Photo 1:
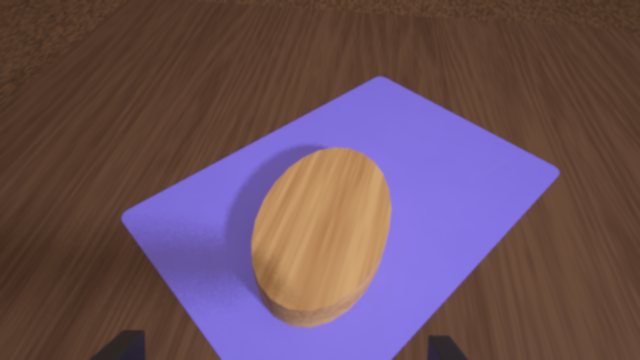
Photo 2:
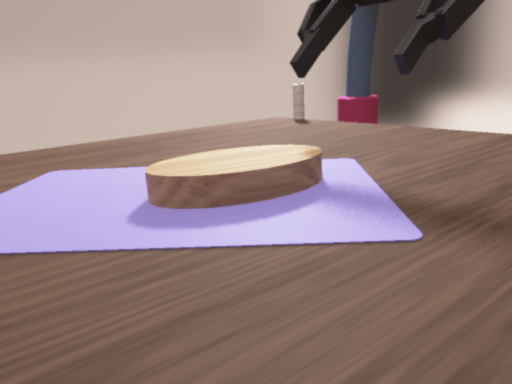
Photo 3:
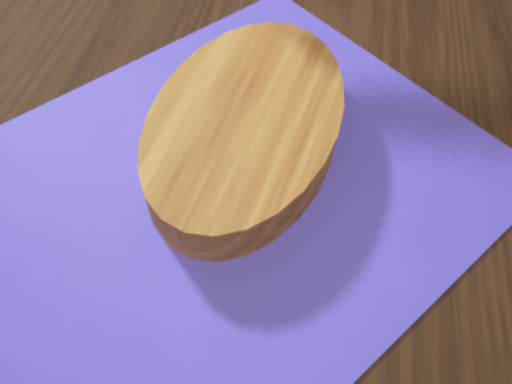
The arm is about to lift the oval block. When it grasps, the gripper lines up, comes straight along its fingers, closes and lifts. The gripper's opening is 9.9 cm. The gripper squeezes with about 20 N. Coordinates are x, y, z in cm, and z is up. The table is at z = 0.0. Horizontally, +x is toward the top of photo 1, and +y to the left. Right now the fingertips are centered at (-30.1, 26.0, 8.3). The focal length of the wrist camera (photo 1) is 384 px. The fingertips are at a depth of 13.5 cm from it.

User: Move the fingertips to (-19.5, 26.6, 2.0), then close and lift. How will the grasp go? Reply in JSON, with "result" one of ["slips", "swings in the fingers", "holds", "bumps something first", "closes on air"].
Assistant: {"result": "bumps something first"}
